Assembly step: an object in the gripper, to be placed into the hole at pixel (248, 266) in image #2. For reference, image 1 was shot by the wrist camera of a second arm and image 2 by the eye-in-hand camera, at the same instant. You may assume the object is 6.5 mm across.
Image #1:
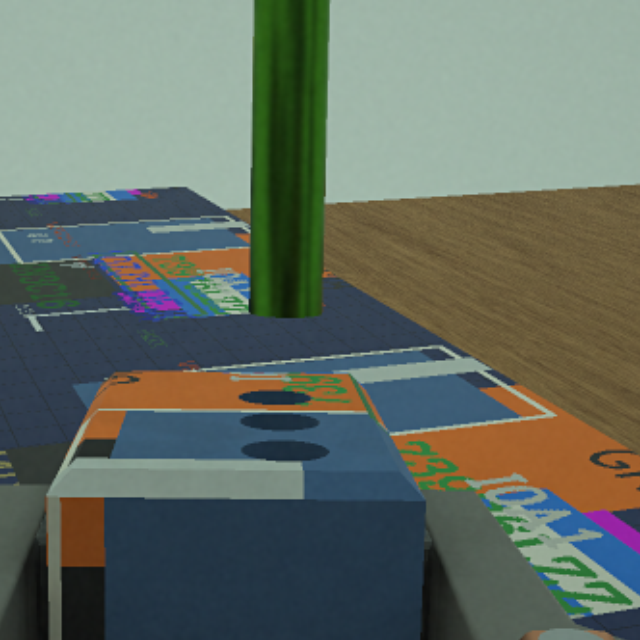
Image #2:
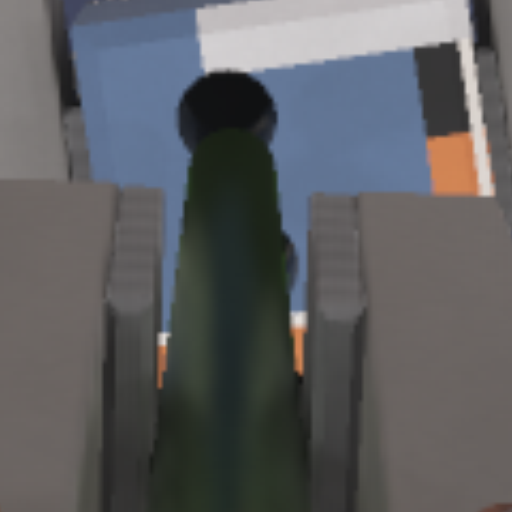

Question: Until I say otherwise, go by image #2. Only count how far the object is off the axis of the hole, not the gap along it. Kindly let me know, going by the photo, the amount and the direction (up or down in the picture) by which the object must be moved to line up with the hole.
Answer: Down, 9 mm

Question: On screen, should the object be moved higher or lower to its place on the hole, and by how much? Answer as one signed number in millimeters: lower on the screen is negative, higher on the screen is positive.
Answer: -9 mm

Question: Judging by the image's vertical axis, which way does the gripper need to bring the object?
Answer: Down

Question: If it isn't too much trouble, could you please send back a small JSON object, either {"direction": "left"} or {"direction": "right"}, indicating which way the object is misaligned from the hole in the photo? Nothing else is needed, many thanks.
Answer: {"direction": "left"}

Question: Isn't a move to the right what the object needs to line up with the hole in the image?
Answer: Yes

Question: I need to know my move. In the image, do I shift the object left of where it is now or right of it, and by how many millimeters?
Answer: Right of it, 1 mm
